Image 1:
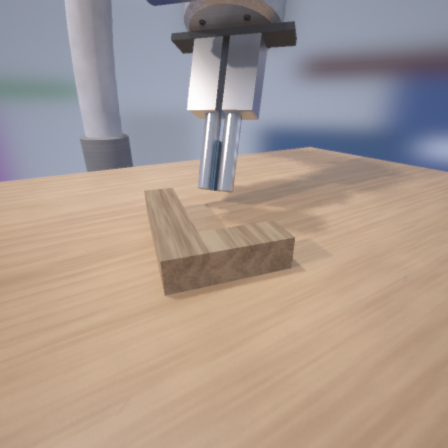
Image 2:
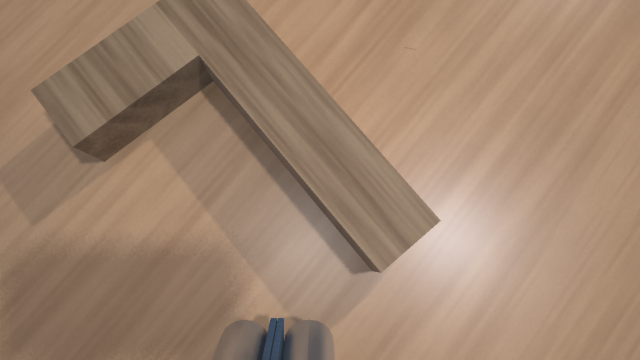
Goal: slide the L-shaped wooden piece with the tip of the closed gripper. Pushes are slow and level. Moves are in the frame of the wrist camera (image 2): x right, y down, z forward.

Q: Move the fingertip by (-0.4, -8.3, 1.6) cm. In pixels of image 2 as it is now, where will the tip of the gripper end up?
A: (270, 58)

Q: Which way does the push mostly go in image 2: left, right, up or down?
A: up

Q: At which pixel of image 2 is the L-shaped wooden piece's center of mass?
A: (243, 107)

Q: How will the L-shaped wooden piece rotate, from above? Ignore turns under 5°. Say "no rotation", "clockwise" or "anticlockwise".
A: anticlockwise

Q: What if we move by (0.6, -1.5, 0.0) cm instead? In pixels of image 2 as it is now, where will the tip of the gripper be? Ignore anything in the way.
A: (301, 285)
